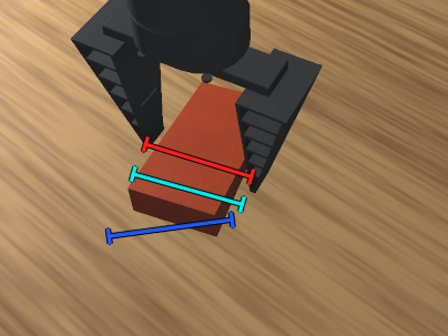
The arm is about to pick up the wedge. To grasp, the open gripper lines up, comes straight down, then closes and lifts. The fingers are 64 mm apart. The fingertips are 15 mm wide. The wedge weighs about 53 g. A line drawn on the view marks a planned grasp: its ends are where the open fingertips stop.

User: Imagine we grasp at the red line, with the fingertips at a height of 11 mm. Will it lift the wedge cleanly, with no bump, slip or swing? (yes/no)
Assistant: yes
